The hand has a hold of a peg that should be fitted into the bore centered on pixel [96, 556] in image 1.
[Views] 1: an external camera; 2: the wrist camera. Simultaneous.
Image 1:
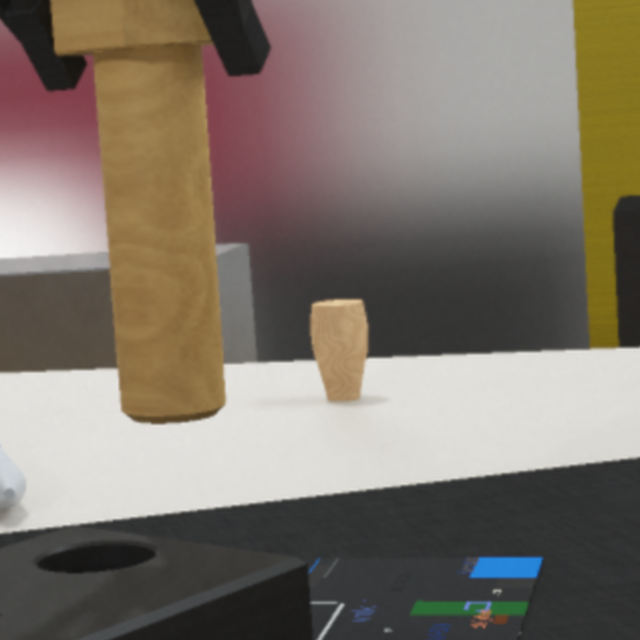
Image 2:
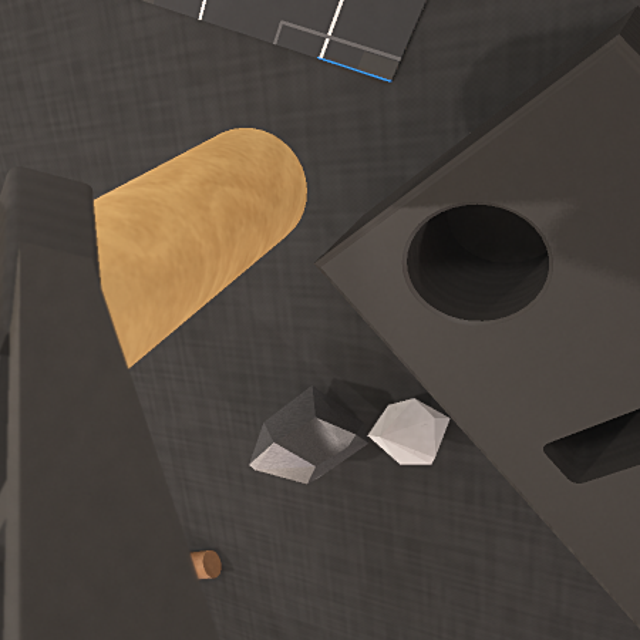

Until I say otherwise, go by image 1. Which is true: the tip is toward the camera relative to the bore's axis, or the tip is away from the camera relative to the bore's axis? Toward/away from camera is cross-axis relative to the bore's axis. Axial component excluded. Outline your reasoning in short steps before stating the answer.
Image 1: tip at [174, 415], bore at [96, 556]
Image 2: tip at [250, 186], bore at [473, 265]
Let g be the gap along the axis, d the offset away from image 1's camera, and s the offset to the right in image 1
s ≈ 17.4 mm
In image 1 it looks 26.7 mm out along the axis: 0.97 g + 0.24 d - 0.01 s = 26.7
In image 2 it looks -37.3 mm across the axis (right is positive): -0.94 d - 0.33 s = -37.3
Solving: g = 19.4 mm, d = 33.6 mm
Answer: away

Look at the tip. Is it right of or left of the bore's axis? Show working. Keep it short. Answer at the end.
Tip at [174, 415], bore at [96, 556]
Gap along the axis ≈ 19.3 mm
Pushed straight in, it lands at [181, 508]
Its miss has a component of 89.5 px right
Scale that way ≈ 5.13 px/mm
Offset = 89.5 / 5.13 = 17.4 mm
Answer: right
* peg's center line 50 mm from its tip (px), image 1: [155, 168]
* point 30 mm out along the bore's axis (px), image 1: [81, 397]
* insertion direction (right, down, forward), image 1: [0.09, 0.99, 0.14]
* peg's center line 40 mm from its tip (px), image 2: [131, 266]
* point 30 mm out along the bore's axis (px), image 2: [427, 337]
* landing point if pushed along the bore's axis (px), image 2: [293, 157]

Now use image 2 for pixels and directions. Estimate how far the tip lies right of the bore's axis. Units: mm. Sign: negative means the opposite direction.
-35.7

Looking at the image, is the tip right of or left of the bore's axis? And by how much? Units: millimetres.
left, 35.7 mm
